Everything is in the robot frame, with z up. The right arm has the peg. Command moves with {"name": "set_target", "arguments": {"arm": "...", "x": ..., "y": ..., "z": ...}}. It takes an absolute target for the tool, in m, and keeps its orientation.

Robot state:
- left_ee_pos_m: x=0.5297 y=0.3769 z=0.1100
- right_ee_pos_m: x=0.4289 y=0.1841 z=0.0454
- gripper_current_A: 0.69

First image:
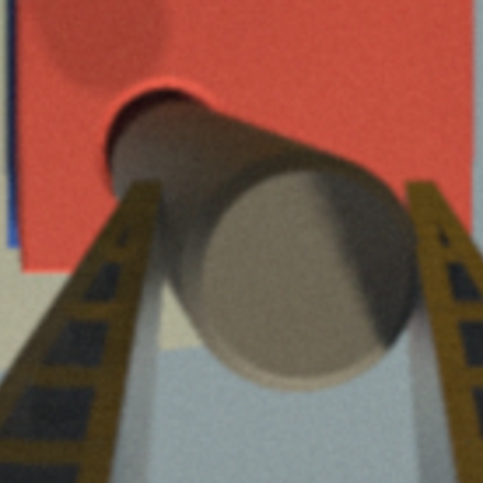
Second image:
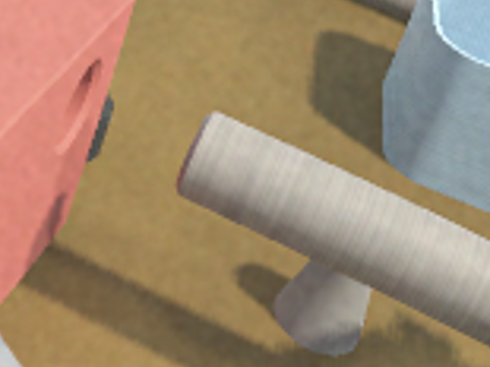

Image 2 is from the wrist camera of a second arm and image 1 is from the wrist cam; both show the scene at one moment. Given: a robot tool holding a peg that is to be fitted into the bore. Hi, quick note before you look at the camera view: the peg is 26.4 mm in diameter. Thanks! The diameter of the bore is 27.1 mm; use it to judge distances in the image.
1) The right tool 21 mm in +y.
{"name": "set_target", "arguments": {"arm": "right", "x": 0.4289, "y": 0.2051, "z": 0.0454}}
